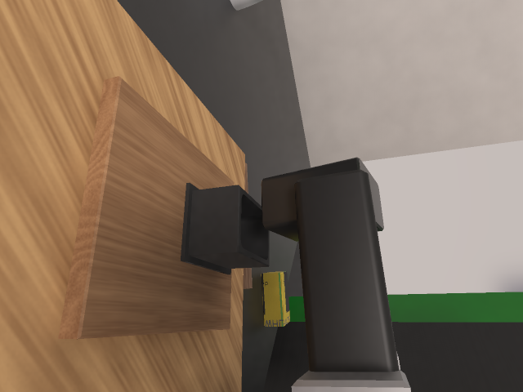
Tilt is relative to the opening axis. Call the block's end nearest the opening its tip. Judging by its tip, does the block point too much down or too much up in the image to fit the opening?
down
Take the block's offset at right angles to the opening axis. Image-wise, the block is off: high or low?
High
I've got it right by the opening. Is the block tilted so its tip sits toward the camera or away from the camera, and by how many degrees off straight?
Tip away from the camera, 11°
